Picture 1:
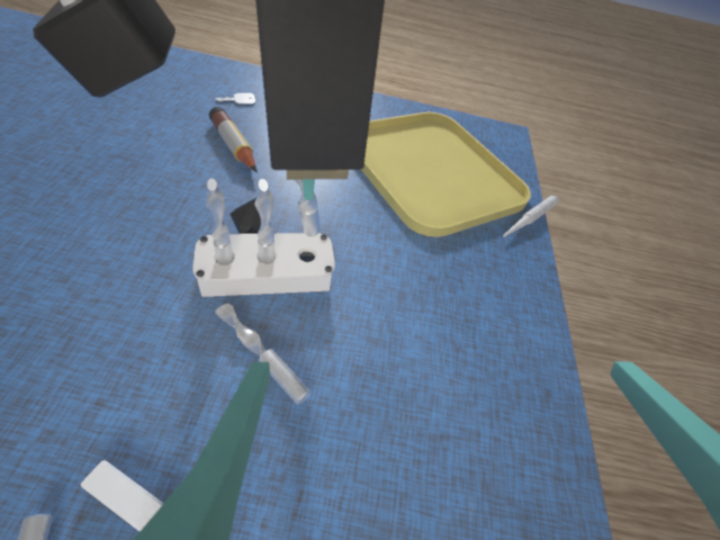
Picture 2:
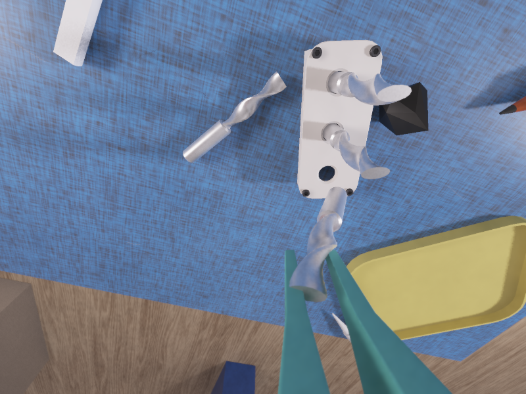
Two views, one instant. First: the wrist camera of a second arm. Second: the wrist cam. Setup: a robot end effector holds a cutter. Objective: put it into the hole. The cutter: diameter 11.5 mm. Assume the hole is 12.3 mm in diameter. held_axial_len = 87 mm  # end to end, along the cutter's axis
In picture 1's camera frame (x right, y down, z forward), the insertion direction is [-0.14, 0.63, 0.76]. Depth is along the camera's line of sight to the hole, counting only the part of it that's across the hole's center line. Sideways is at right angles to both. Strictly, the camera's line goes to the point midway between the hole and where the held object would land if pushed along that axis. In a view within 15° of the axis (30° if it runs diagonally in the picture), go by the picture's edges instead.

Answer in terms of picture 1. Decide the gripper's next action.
Swing the cutter's tail end 5° right and 23° to the far side, pivoting on its leading end. Shift the cutter 2.0 mm left. Then push it straight in.
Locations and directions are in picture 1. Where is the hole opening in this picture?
[307, 255]
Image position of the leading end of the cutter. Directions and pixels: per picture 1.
[311, 229]
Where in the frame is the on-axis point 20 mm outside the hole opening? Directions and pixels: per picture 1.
[308, 236]
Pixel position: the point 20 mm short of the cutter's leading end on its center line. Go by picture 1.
[310, 218]
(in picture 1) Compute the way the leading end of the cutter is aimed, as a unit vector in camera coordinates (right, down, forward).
[-0.06, 0.28, 0.96]
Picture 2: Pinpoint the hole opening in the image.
[327, 174]
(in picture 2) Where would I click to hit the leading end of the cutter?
[337, 195]
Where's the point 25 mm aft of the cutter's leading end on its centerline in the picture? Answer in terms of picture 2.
[332, 210]
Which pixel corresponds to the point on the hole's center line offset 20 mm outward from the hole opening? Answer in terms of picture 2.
[335, 187]
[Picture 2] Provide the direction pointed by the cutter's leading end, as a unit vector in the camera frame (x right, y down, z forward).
[0.38, -0.34, 0.86]
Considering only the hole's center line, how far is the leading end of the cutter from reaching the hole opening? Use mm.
26.8 mm
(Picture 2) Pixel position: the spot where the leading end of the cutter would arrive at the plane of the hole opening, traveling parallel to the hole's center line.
[326, 177]
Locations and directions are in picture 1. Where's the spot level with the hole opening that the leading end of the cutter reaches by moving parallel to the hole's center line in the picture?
[309, 255]
